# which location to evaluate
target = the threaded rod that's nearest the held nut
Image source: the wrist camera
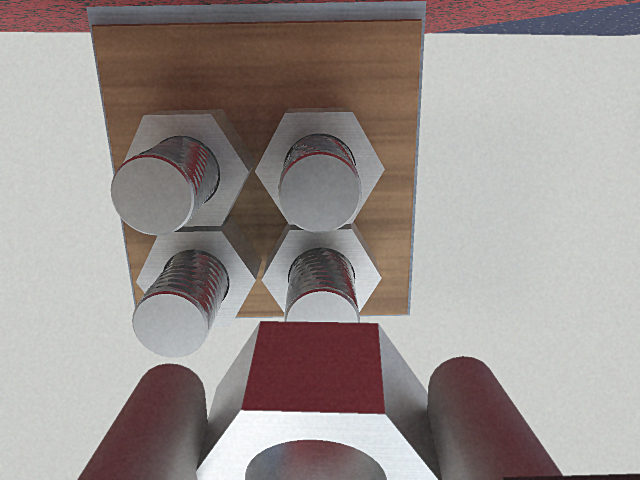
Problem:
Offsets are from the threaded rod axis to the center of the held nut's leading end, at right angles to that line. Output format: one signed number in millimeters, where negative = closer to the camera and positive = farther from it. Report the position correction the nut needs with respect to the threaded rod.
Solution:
9.4
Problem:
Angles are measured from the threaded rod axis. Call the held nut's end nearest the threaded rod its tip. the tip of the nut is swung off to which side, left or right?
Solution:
right
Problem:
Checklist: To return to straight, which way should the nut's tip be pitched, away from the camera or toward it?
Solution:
The tip should be pitched 14° away from the camera.
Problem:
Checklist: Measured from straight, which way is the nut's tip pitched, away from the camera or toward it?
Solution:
The tip is pitched 14° toward the camera.
